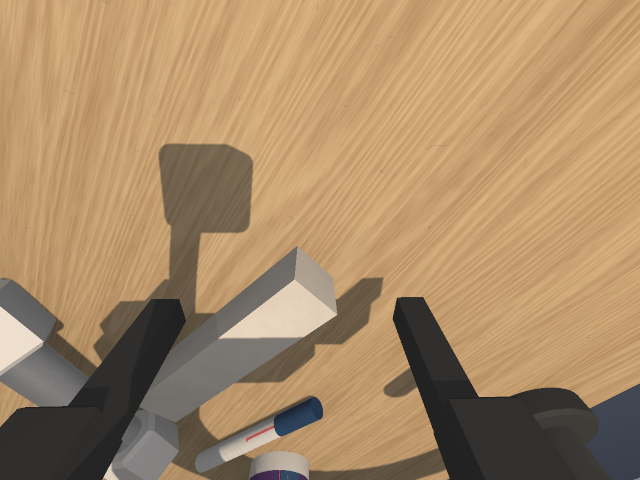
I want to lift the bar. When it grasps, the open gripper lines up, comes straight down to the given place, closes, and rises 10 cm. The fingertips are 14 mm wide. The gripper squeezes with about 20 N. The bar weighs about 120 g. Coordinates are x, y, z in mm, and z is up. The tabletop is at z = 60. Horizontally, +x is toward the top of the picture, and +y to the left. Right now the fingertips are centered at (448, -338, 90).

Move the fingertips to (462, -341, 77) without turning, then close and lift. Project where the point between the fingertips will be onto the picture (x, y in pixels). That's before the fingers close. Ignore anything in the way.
(297, 269)

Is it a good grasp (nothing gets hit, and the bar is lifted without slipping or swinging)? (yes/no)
no
